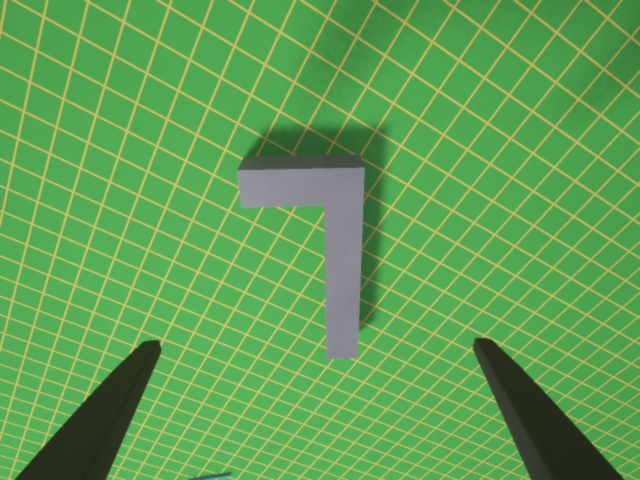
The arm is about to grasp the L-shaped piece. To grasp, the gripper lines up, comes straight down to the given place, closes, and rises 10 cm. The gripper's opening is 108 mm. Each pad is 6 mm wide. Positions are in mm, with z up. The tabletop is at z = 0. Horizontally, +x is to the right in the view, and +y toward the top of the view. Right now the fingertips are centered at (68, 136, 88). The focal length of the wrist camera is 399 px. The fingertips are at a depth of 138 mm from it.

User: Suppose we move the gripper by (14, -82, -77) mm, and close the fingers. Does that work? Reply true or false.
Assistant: false

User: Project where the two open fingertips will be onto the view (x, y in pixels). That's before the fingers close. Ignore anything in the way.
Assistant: (252, 356) and (428, 354)

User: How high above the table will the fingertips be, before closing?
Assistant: 11 mm
